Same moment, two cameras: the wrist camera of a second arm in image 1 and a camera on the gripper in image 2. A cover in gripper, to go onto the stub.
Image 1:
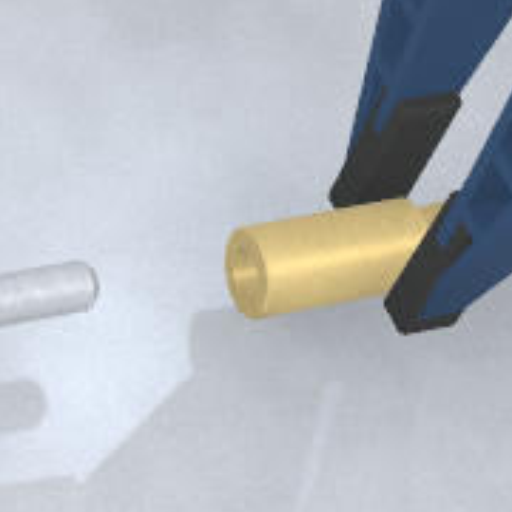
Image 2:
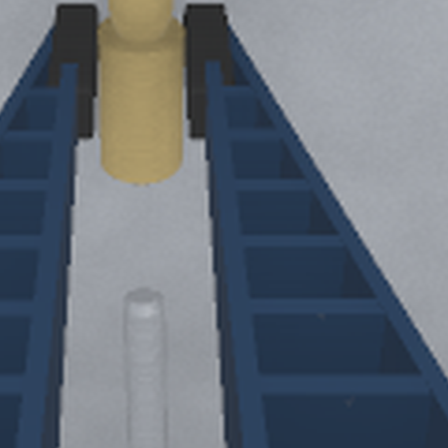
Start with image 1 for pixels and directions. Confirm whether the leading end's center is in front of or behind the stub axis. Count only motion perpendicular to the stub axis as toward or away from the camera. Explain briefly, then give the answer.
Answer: Image 1: leading end at [245, 273], stub at [92, 283]
Image 2: leading end at [141, 160], stub at [143, 296]
Let g be the gap along the axis, d the offset away from image 1's camera, and s the offset downward in image 1
s ≈ 2.6 mm
In image 1 it looks 21.5 mm out along the axis: 0.92 g - 0.39 d = 21.5
In image 2 it looks 21.9 mm out along the axis: 0.77 g + 0.55 d + 0.34 s = 21.9
Solving: g = 24.8 mm, d = 3.4 mm
Answer: behind

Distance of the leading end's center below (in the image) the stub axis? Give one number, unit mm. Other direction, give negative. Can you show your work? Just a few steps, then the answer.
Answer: Leading end at [245, 273], stub at [92, 283]
Gap along the axis ≈ 24.9 mm
Pushed straight on, it lands at [85, 303]
Its miss has a component of 18.1 px toward the bottom of the picture
Scale that way ≈ 7.08 px/mm
Offset = 18.1 / 7.08 = 2.6 mm
Answer: 2.6

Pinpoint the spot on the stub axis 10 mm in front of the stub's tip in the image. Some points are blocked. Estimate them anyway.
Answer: [158, 271]

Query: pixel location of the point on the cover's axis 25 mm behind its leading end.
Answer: [405, 243]

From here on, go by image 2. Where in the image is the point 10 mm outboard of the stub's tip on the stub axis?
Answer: [142, 249]

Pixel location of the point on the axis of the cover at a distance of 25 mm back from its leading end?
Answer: [141, 30]

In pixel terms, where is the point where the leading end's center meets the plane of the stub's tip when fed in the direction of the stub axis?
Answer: [144, 279]

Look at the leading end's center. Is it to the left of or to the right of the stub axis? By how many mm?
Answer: right, 0.3 mm

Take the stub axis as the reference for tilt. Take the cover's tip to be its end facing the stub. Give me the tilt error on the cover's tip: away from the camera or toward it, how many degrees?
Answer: Away from the camera, 2°

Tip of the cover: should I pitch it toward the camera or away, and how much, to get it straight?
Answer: Toward, 2°
